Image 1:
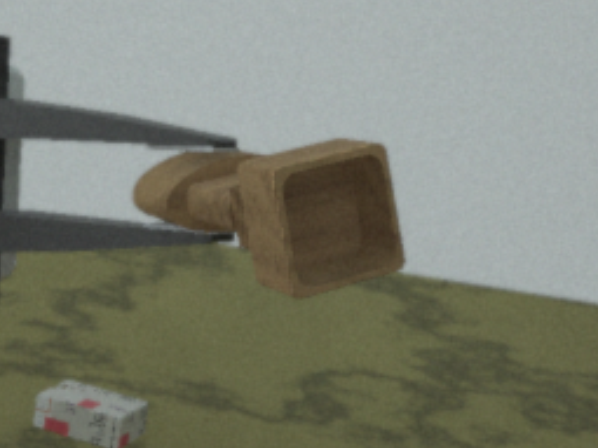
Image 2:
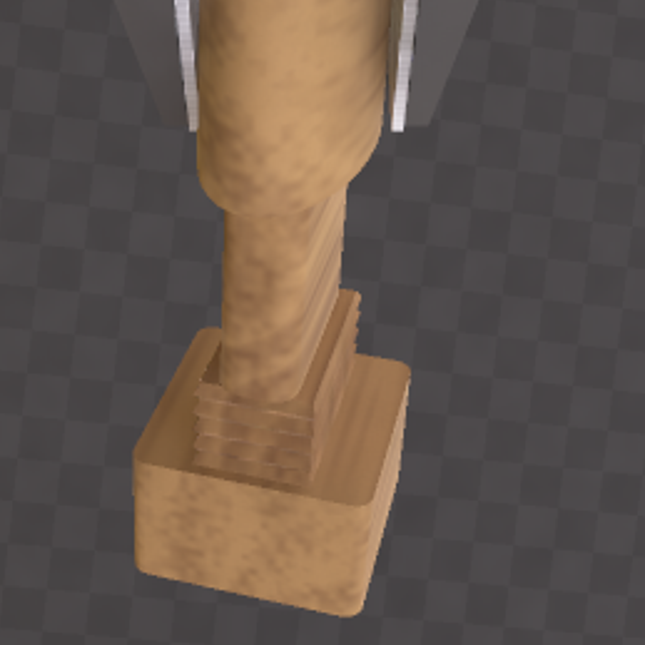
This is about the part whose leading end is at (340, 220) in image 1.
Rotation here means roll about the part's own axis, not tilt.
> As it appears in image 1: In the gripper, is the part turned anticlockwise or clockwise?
Anticlockwise

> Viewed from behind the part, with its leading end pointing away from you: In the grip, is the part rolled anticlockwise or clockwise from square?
Clockwise

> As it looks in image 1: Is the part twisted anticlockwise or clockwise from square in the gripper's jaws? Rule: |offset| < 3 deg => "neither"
Anticlockwise

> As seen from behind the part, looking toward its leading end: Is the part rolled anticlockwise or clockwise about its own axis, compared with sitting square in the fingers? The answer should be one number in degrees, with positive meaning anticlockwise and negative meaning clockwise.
-14
